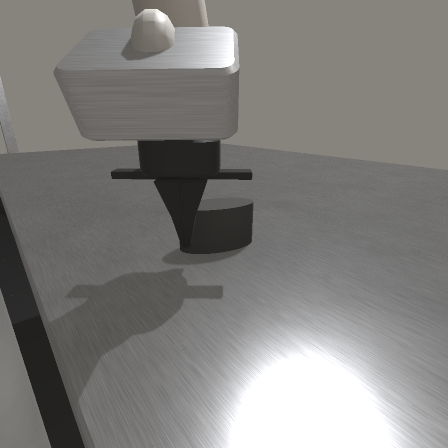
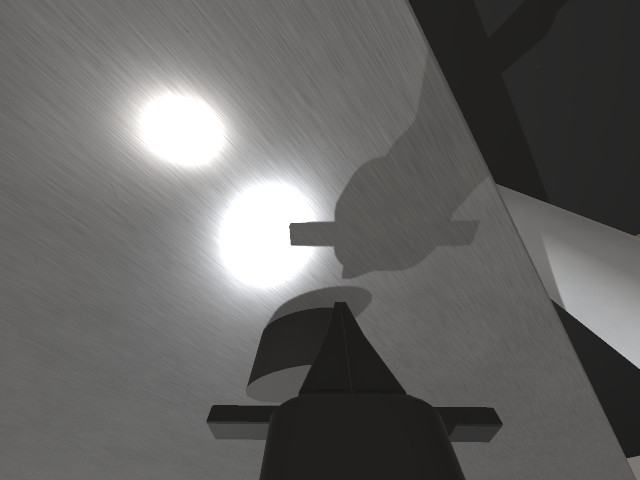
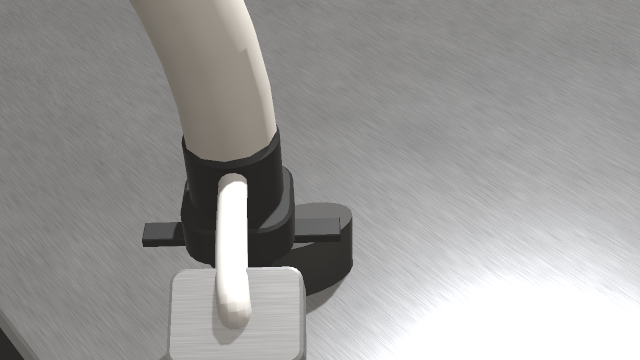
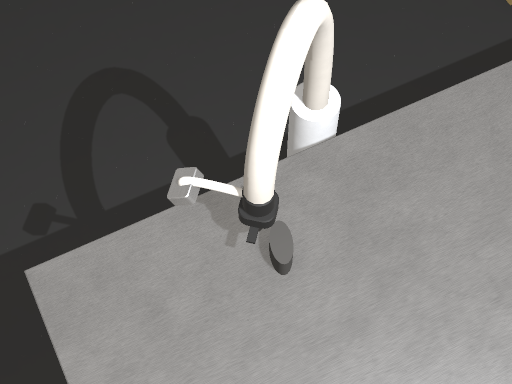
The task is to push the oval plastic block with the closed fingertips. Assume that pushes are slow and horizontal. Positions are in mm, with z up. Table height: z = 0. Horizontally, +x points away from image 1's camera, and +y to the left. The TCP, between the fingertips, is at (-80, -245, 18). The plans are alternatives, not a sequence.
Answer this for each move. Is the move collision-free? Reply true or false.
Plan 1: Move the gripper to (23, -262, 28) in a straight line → false
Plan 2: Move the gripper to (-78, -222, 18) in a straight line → true
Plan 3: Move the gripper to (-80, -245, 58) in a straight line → true
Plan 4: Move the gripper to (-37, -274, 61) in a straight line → false
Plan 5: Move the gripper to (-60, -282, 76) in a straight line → true
